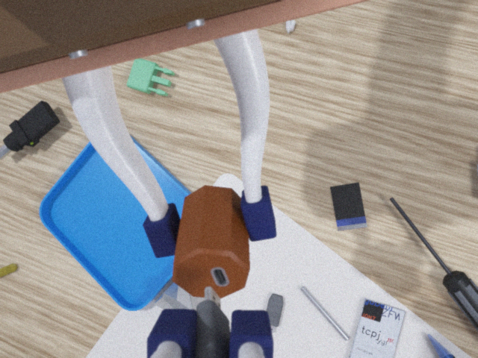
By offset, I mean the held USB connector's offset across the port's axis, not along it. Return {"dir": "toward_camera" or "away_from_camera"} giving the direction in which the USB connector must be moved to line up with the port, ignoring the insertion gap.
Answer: {"dir": "away_from_camera"}
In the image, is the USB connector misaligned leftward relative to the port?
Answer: Yes
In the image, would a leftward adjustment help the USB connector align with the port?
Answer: No
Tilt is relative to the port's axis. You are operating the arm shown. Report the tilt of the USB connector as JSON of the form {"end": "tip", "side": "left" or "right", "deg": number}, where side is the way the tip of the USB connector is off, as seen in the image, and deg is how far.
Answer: {"end": "tip", "side": "left", "deg": 4}
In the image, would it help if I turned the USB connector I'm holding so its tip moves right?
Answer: Yes
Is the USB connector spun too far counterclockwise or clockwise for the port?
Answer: Counterclockwise
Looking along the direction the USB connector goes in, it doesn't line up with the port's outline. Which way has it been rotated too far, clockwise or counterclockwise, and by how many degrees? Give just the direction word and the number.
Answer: counterclockwise 11
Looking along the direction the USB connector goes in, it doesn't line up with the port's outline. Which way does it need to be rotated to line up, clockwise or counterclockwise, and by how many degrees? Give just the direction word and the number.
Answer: clockwise 11
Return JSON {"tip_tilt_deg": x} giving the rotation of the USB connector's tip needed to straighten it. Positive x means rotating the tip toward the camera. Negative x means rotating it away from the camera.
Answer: {"tip_tilt_deg": 4}
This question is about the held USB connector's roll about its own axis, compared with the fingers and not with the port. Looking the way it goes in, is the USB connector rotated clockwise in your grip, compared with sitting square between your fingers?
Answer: No
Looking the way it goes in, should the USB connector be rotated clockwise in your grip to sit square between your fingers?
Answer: Yes
